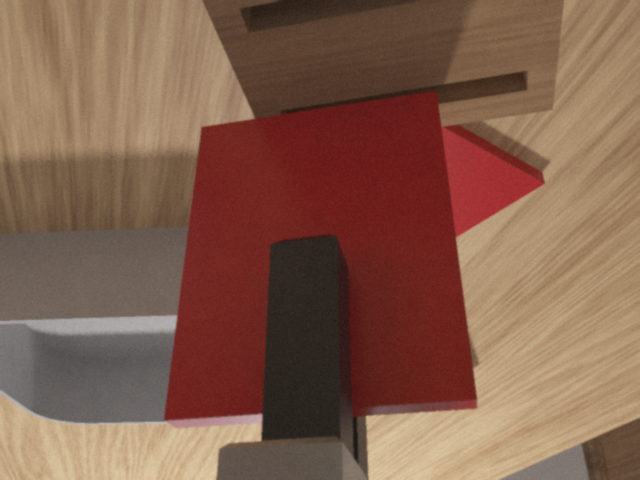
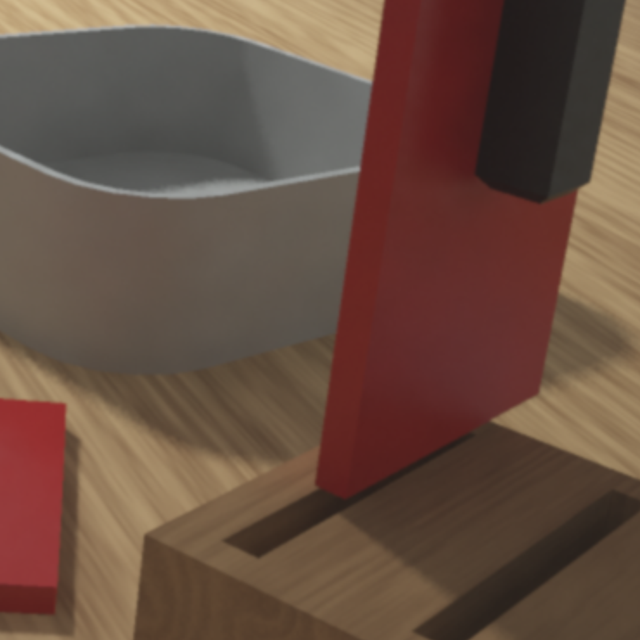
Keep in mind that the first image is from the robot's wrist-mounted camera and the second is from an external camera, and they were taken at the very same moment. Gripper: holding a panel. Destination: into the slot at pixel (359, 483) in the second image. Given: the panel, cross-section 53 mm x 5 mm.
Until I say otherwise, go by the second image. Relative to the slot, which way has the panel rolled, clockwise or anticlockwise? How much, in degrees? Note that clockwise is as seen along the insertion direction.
1° clockwise
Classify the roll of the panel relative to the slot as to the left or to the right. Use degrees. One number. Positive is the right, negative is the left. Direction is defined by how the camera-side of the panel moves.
-1
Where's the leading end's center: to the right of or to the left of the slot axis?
Right
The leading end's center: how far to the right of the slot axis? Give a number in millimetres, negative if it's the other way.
9.3
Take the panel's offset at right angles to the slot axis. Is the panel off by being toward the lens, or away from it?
Away from the lens, 16.2 mm.
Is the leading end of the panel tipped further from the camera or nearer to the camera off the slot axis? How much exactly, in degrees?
0°
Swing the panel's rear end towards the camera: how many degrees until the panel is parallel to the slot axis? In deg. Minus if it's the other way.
0
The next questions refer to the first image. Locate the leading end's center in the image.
[317, 116]
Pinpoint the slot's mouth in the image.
[401, 100]
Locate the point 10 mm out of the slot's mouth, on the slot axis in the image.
[404, 135]
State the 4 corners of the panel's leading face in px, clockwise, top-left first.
[201, 126], [436, 90], [438, 106], [209, 140]
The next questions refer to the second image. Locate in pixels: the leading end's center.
[435, 437]
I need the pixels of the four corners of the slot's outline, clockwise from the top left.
[220, 540], [443, 421], [476, 434], [258, 558]
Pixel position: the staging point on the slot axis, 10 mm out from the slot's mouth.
[370, 416]
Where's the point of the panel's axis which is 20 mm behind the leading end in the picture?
[457, 307]
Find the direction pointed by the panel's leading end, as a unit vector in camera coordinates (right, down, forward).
[-0.13, 0.92, 0.37]
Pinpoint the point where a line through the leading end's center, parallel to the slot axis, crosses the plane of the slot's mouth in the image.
[434, 445]
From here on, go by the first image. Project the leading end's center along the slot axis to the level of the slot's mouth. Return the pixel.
[317, 112]
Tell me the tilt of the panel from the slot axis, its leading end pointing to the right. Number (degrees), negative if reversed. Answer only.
0
